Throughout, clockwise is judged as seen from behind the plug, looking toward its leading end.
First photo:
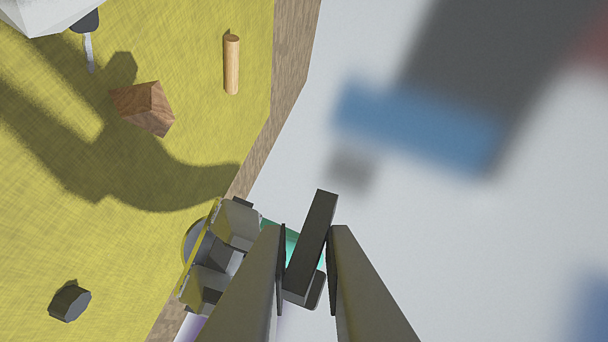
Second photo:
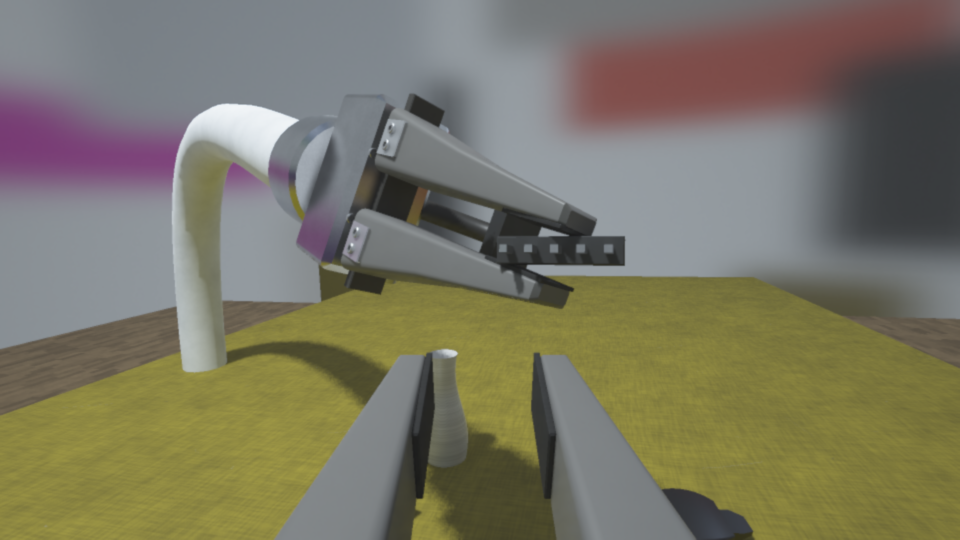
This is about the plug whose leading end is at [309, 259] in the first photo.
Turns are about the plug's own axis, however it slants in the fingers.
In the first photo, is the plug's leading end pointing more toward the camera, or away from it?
away
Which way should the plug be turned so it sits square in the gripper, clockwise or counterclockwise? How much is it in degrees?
19.5° counterclockwise
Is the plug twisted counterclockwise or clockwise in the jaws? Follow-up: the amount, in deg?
19.5° clockwise
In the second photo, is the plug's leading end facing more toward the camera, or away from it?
toward
